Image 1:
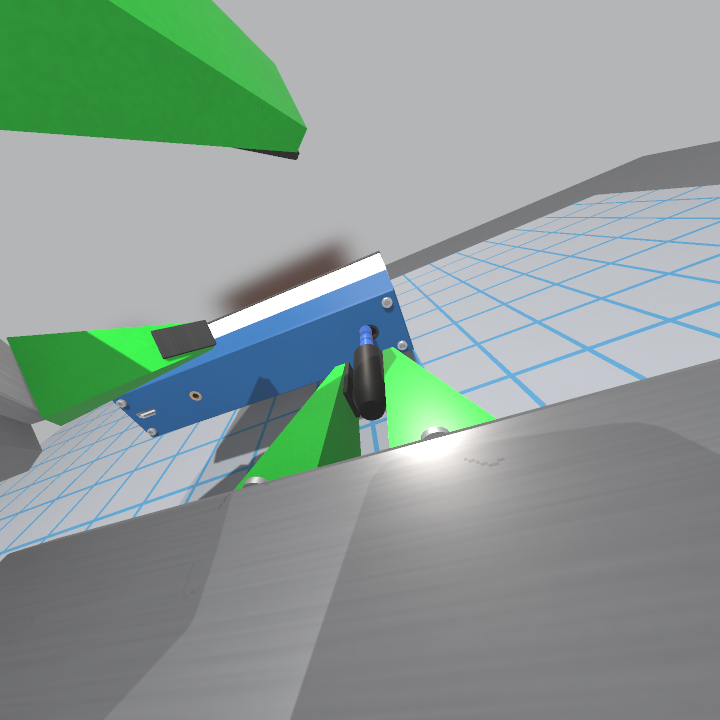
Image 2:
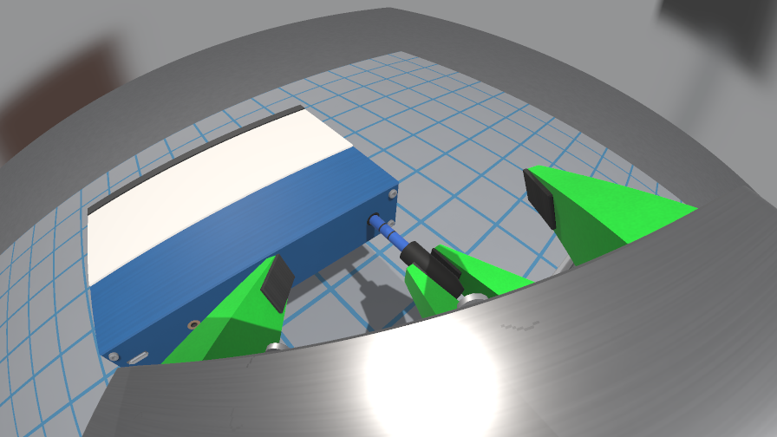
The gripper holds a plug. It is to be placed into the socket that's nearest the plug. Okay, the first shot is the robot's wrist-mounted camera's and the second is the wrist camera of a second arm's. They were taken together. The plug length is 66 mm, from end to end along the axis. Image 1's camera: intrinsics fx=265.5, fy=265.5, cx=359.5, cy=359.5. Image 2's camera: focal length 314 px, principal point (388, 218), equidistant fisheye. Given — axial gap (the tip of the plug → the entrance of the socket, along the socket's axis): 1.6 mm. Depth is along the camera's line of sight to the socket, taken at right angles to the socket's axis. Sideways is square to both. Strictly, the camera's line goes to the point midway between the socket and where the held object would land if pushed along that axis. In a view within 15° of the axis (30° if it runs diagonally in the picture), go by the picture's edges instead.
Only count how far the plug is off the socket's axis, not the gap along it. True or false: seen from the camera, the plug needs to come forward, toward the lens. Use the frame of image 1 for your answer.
False

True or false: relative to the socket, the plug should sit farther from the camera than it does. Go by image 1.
True

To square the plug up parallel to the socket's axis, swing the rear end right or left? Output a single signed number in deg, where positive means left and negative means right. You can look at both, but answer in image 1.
+1

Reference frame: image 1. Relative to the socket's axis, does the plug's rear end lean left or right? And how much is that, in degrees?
right, 1 degree
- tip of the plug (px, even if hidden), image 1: (365, 330)
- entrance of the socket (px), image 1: (370, 332)
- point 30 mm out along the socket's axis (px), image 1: (372, 360)
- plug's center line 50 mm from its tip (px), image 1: (369, 382)
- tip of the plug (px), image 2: (372, 218)
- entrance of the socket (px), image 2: (373, 218)
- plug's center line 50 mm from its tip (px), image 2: (435, 274)
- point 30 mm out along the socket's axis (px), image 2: (407, 251)
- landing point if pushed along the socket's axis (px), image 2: (370, 216)
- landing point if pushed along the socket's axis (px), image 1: (365, 329)

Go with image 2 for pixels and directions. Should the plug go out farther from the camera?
Yes

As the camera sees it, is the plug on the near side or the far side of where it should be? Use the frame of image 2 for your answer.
the near side
